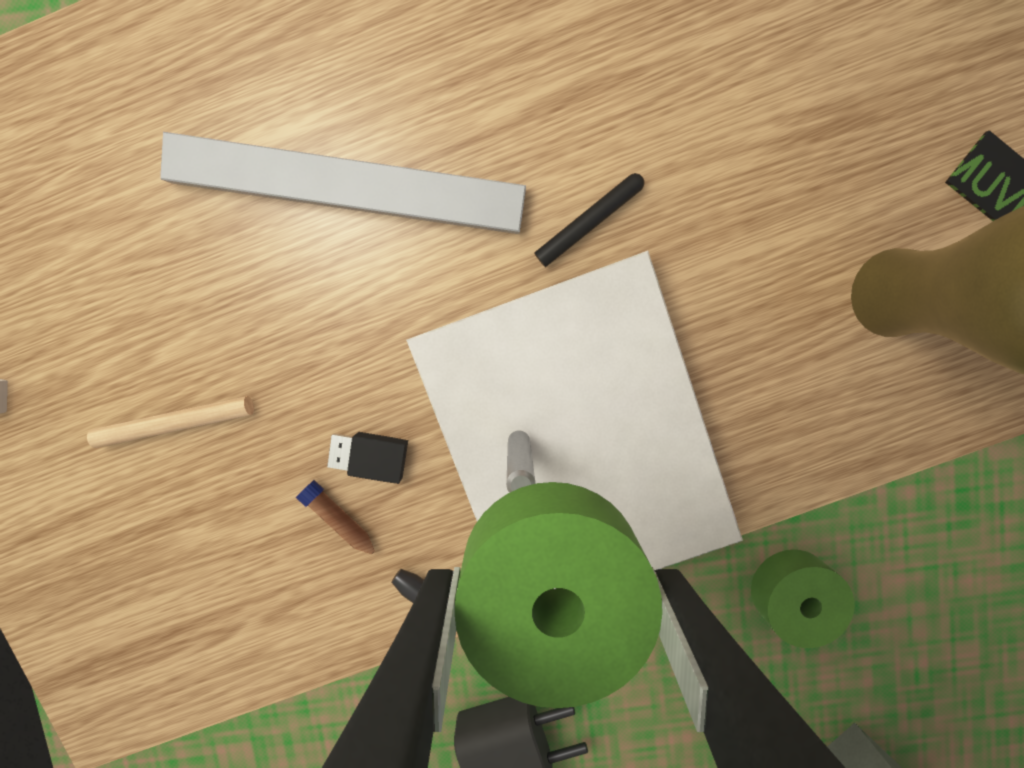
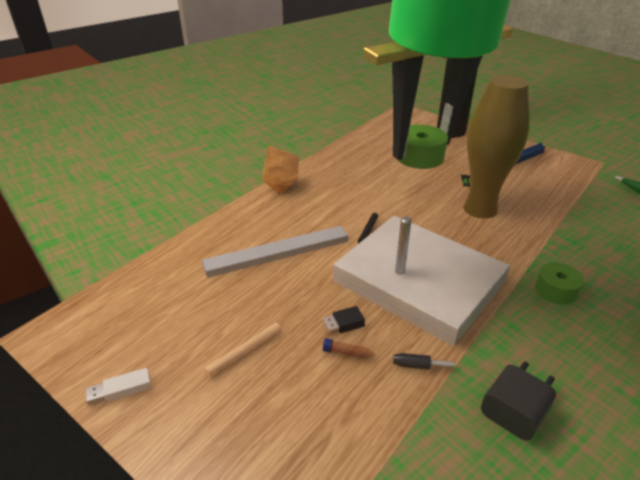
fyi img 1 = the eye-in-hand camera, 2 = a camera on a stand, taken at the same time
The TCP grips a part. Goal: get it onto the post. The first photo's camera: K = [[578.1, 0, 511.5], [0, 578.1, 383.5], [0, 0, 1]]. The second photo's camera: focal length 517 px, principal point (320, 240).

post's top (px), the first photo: (521, 485)
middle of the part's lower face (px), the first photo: (551, 567)
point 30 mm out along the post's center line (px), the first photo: (522, 523)
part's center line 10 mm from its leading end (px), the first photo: (555, 591)
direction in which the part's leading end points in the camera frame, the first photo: [0.00, -0.13, 0.99]
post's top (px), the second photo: (406, 218)
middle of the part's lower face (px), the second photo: (419, 157)
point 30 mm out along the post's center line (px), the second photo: (410, 185)
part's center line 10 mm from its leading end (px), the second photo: (421, 144)
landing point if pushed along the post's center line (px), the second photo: (411, 216)
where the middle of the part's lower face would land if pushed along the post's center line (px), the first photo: (539, 486)

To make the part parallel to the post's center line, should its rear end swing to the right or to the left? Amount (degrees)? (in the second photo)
0 degrees

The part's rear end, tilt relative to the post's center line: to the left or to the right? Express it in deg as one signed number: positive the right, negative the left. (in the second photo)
0

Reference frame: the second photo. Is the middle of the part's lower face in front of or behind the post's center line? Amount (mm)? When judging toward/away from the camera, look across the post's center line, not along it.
3.5 mm behind

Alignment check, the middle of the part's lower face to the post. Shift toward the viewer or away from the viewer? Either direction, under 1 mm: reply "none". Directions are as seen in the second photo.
toward
